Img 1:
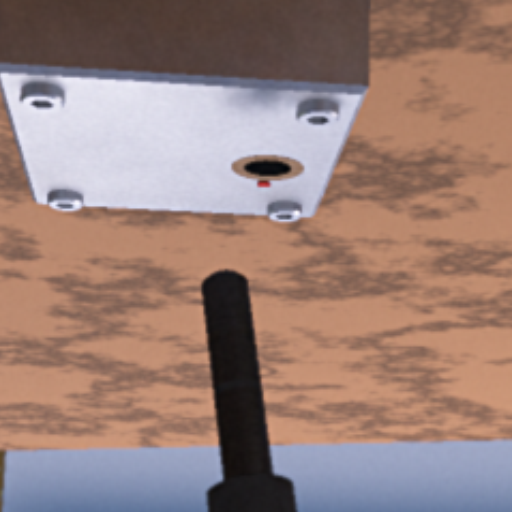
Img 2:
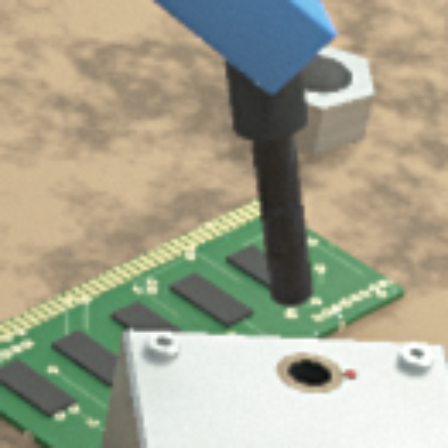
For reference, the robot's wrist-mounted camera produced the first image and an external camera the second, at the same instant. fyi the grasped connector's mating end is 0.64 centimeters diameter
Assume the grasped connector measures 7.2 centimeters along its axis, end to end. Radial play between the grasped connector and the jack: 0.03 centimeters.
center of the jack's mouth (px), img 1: (267, 168)
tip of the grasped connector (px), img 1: (223, 277)
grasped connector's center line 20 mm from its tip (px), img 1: (240, 415)
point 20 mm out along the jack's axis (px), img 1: (264, 305)
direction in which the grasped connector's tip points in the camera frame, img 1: [-0.12, -0.90, 0.43]
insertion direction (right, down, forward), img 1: [0.02, -0.98, 0.19]
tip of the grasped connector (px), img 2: (293, 299)
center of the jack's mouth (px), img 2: (309, 373)
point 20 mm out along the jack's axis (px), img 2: (334, 267)
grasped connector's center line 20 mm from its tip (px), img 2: (278, 182)
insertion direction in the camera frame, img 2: [-0.02, 0.74, 0.67]
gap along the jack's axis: 18.1 mm
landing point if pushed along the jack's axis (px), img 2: (271, 395)
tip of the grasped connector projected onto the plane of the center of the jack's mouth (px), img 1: (227, 148)
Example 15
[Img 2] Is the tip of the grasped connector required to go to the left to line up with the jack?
no
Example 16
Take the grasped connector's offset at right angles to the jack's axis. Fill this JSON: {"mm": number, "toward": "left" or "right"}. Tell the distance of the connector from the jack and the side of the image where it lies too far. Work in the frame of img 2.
{"mm": 4.9, "toward": "left"}
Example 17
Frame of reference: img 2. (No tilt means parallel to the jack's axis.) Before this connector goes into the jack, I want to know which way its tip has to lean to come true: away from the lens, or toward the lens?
Away from the lens
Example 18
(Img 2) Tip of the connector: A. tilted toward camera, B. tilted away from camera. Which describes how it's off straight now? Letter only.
A
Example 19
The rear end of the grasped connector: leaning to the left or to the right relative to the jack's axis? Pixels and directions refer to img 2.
left
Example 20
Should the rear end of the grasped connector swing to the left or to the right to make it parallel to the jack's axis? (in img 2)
right
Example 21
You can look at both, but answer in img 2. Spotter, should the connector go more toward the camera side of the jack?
No
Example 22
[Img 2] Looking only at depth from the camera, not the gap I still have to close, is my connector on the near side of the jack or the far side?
It's on the near side.
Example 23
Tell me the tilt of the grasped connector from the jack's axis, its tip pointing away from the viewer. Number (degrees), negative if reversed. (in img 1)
15.0
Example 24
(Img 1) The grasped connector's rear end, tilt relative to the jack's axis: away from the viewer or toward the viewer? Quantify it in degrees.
15.0° toward
